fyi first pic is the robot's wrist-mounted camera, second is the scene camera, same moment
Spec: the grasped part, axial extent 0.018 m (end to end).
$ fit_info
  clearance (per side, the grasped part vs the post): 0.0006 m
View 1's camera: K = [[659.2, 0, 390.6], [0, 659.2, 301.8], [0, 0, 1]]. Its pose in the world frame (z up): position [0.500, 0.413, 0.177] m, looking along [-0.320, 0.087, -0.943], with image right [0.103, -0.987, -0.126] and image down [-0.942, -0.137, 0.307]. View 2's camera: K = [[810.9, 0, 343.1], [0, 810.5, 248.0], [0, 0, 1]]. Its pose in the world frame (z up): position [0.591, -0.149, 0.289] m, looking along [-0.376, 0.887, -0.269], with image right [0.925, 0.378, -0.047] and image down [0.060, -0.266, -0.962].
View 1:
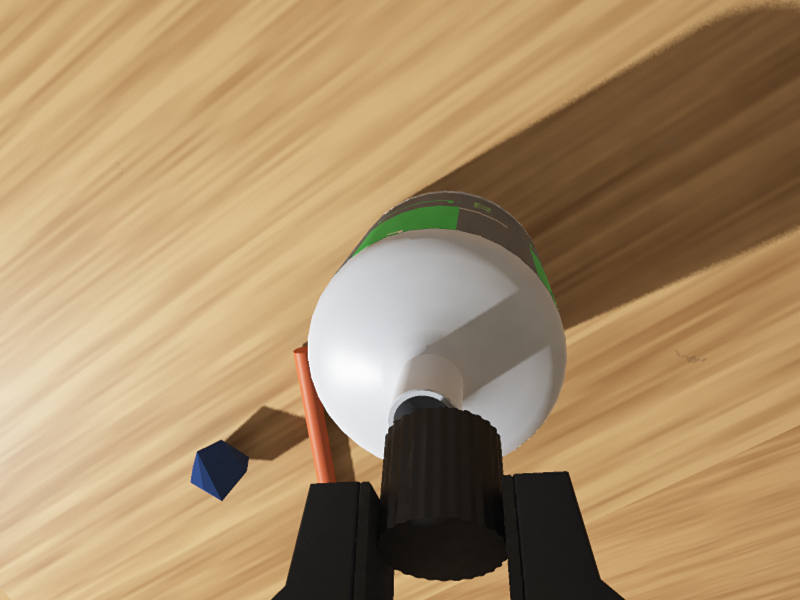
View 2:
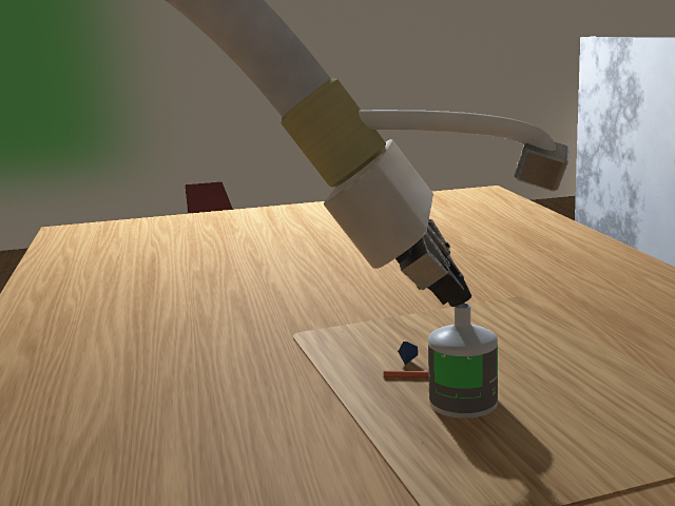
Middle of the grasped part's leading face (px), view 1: [442, 443]
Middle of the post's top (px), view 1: [423, 423]
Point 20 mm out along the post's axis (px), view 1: [411, 494]
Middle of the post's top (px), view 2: [462, 305]
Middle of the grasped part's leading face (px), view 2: [460, 300]
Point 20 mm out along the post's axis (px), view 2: [462, 280]
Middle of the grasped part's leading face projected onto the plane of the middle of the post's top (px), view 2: [460, 306]
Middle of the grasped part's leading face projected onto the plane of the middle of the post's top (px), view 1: [444, 428]
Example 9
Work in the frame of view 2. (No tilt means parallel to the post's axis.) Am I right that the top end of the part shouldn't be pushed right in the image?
No
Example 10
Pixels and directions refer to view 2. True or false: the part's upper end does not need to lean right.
false
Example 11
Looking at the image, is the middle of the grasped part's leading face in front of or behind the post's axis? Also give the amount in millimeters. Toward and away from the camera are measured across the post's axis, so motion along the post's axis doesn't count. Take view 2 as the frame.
3.2 mm in front
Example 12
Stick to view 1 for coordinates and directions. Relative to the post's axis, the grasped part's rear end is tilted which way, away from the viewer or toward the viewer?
Away
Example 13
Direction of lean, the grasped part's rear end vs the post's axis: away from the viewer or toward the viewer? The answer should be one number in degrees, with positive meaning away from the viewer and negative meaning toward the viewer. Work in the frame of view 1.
24
